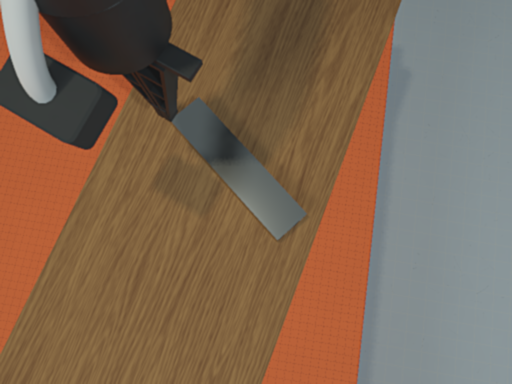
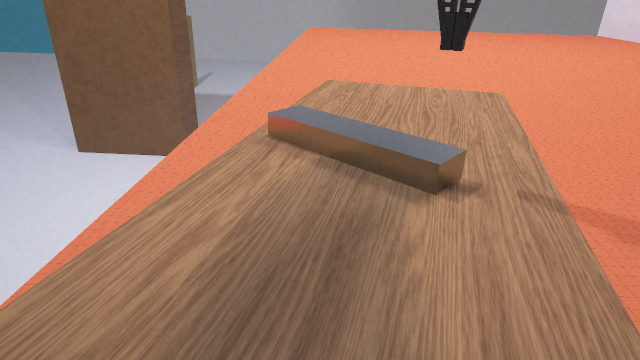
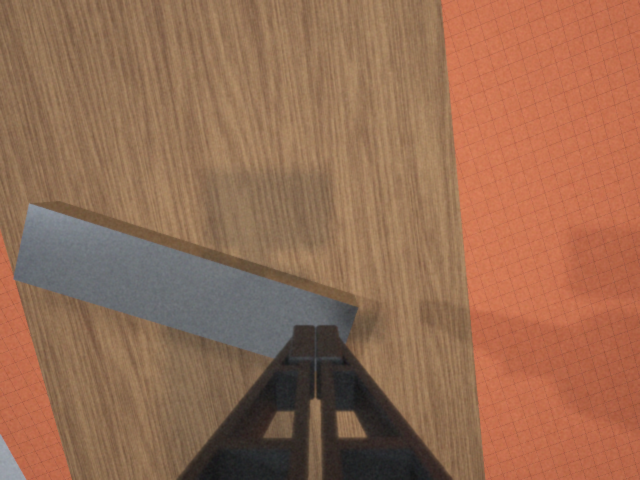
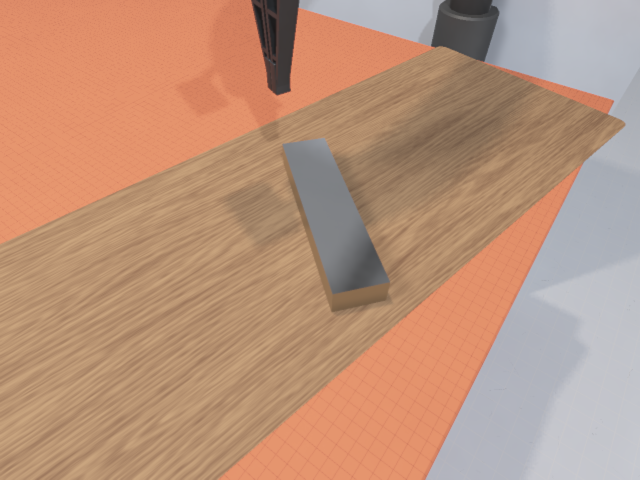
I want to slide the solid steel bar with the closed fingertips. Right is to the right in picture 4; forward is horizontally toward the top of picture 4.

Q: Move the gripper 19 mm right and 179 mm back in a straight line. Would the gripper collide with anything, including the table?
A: No.
